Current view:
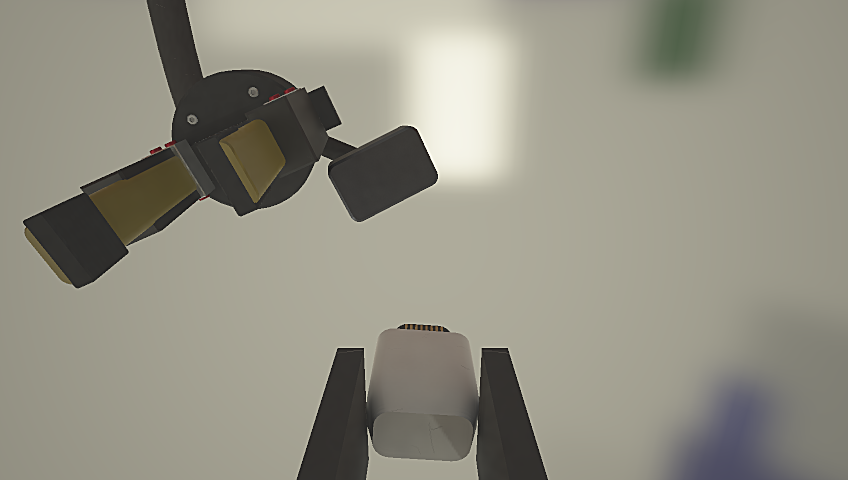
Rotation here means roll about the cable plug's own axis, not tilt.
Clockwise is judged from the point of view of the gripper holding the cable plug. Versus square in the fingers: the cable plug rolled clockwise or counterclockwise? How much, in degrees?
clockwise, 4 degrees

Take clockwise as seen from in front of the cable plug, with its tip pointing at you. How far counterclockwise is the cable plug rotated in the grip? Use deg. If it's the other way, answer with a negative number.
4

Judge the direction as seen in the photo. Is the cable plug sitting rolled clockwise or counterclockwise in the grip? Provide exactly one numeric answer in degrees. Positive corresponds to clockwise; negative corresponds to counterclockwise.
4
